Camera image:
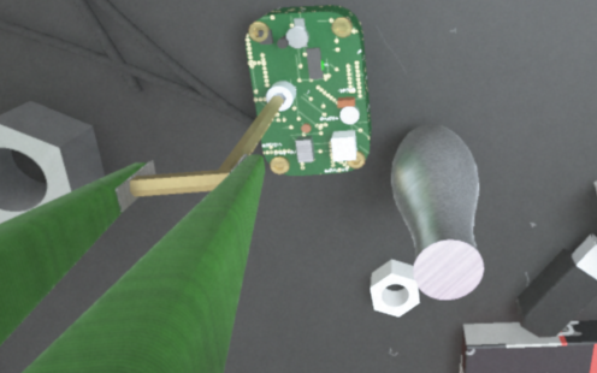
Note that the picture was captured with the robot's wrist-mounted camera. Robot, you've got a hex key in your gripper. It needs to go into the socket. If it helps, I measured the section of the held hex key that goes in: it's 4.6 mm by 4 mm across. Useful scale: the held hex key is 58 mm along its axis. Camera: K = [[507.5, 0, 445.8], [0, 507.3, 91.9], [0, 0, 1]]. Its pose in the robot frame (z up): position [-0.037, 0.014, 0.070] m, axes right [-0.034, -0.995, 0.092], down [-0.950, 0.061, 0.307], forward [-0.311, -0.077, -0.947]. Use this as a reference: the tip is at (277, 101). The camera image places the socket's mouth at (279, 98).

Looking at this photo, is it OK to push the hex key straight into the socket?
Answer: Yes. It's lined up and straight, so push it straight in.
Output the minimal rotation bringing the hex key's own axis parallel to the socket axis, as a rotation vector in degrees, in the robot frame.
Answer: [0, 0, 0]
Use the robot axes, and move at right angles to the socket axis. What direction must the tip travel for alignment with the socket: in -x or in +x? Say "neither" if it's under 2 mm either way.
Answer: neither
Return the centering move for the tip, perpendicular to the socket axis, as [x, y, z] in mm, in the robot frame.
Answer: [0.0, -0.1, 0.0]
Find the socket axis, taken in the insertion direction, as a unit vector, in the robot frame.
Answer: [0.00, 0.00, -1.00]
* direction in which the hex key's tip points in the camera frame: [-0.09, -0.31, 0.95]
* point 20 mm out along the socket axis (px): (264, 119)
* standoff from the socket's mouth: 2.7 mm
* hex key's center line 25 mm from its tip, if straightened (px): (257, 129)
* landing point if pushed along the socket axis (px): (279, 98)
